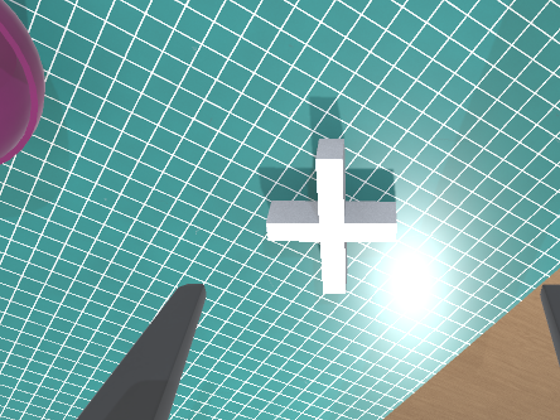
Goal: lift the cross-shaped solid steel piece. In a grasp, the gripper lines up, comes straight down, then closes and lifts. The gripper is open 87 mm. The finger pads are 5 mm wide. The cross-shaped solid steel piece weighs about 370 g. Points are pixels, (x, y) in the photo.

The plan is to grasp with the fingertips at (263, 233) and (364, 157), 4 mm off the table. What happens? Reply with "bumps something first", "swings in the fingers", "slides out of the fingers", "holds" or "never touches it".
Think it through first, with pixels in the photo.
Way in: clear.
The fingers overlap it by 15 mm from their tips.
Width at the pads: 62 mm
Once gripped, the pads press on it about 15° from head-on.
Weight: about 370 g
Center of mass: (333, 220), 19 mm horizontally from the middle of where it's gripped
The pads can hold that.
Answer: holds
